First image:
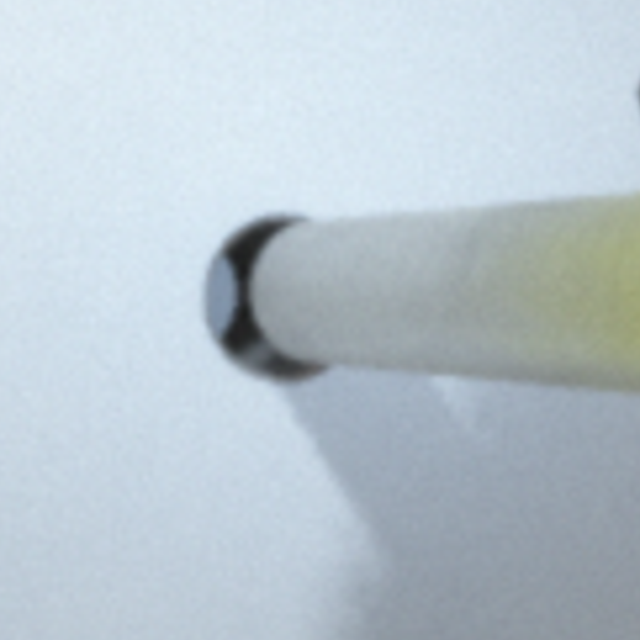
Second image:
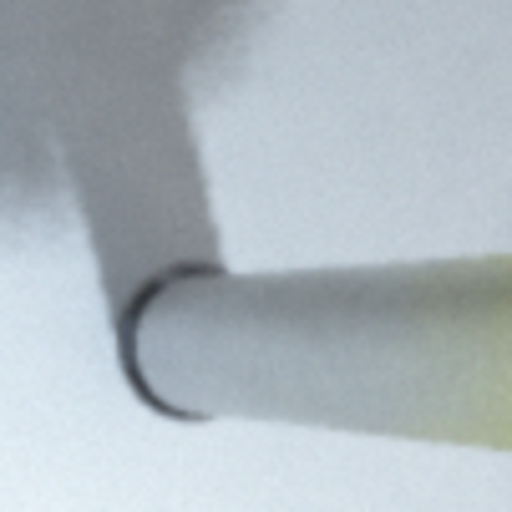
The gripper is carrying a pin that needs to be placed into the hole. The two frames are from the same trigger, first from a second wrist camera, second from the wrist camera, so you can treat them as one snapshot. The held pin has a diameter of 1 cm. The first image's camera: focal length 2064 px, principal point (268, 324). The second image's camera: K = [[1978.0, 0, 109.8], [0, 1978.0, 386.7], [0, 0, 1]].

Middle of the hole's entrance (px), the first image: (284, 298)
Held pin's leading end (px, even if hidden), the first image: (312, 291)
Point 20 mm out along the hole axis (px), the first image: (387, 303)
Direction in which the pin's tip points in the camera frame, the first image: [-0.34, -0.02, 0.94]
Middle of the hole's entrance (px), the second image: (192, 342)
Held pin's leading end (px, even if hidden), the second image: (195, 345)
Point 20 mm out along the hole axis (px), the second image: (300, 343)
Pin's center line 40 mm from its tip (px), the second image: (439, 350)
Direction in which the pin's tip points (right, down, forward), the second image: [-0.29, -0.03, 0.96]
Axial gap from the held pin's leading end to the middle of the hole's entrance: 3.4 mm
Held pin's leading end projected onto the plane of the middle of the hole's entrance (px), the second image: (179, 344)
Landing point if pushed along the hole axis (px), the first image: (297, 291)
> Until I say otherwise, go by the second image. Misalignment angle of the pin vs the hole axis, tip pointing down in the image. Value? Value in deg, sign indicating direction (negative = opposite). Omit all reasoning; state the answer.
-0.1
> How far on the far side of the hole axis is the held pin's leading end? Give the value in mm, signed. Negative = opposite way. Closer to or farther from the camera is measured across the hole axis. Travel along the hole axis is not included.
-1.1
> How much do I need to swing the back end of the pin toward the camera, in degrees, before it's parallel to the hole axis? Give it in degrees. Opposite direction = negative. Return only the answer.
-1.4
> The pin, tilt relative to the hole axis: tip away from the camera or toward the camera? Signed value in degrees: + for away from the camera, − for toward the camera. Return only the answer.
1.4
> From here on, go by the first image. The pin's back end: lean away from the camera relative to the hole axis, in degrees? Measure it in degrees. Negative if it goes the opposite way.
1.3
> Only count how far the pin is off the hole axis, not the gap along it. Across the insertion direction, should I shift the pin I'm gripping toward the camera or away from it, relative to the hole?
I should shift it toward the camera.
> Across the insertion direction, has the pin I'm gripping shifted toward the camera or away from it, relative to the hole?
It has shifted away from the camera.
